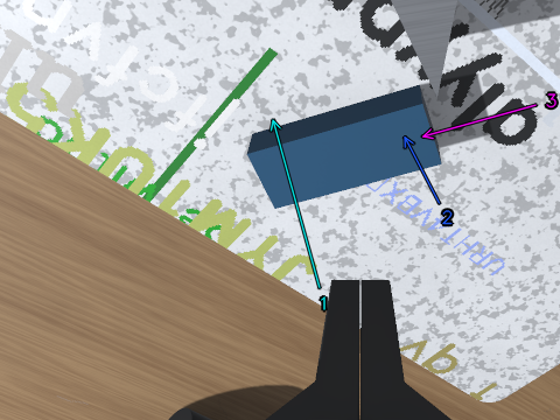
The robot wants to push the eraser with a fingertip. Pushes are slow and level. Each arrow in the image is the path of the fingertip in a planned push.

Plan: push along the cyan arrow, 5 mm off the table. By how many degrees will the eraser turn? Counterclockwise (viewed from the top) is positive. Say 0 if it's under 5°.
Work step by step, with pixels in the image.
The push goes from [319, 287] to [273, 120].
In the image, it goes mostly up.
The center of mass is at [345, 148].
The push's line passes left of the center of mass.
Pushing up, left of the center of mass, turns it clockwise.
Answer: -55
